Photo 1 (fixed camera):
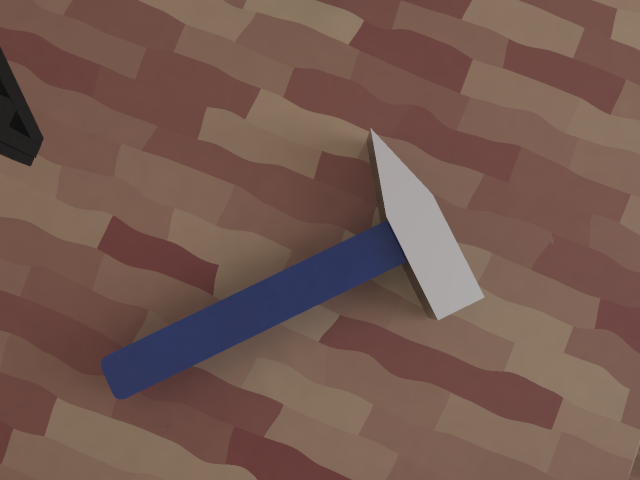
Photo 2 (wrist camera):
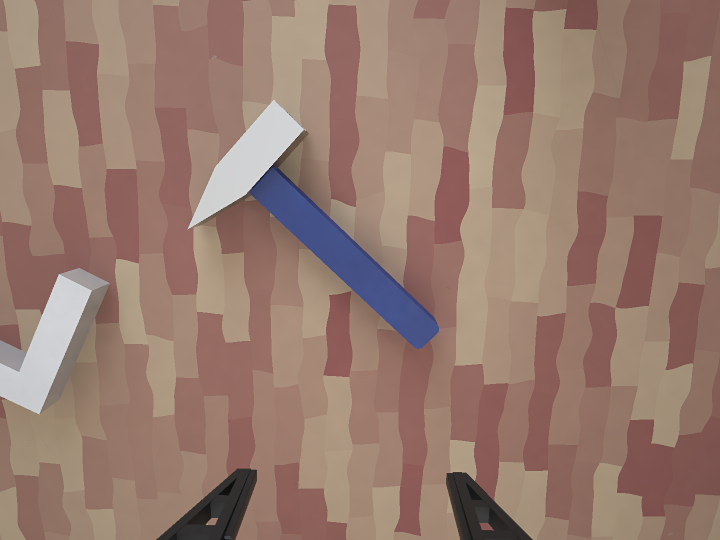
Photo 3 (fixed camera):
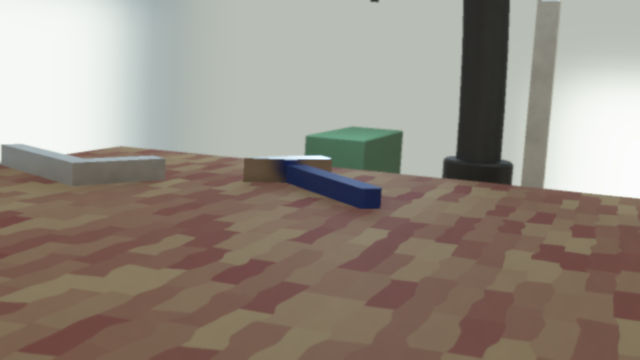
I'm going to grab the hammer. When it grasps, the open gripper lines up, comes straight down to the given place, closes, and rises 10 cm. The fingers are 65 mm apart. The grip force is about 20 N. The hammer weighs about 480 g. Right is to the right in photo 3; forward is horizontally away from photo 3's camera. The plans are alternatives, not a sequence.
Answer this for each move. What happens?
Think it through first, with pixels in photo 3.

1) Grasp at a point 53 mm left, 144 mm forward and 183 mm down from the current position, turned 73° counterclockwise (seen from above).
Open fingertips: [261, 170] and [296, 166]
Their height above the table: 11 mm
Way in: a finger hits the hammer at [260, 157].
Answer: A finger hits the hammer on the way in.

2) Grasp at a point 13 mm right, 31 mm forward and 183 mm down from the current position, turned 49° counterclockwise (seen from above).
Open fingertips: [311, 187] and [366, 186]
Their height above the table: 10 mm
Way in: clear.
The fingers overlap it by 9 mm from their tips.
Width at the pads: 23 mm
Once gripped, the pads press on it head-on.
Weight: about 480 g
Center of mass: [297, 170], 100 mm horizontally from the middle of where it's gripped
That's more twist than the pads can resist.
Answer: It swings in the fingers, since they grip too far from its center of mass.
